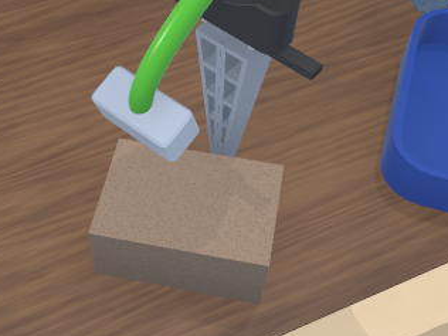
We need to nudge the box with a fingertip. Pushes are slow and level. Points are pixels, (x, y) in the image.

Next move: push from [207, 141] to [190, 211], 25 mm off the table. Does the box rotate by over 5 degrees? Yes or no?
No
